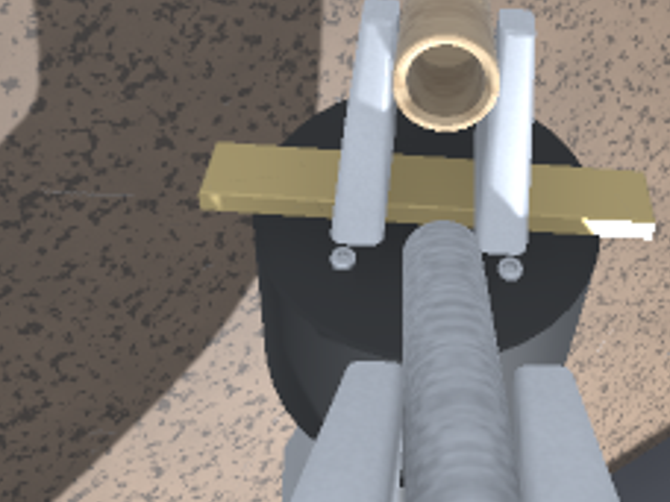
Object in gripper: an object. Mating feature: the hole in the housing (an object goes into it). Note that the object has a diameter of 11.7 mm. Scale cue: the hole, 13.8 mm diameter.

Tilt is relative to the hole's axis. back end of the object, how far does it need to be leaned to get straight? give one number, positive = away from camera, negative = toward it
+4.7°
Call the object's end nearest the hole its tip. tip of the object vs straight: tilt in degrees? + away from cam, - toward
+4.7°
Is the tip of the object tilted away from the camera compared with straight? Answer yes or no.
yes
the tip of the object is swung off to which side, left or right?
left
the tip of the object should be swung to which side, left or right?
right
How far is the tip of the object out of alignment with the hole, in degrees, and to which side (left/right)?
3.3 degrees, left
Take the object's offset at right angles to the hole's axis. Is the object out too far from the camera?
Yes
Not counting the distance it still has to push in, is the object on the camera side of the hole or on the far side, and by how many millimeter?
On the far side, 16.2 mm.
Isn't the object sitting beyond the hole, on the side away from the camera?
Yes
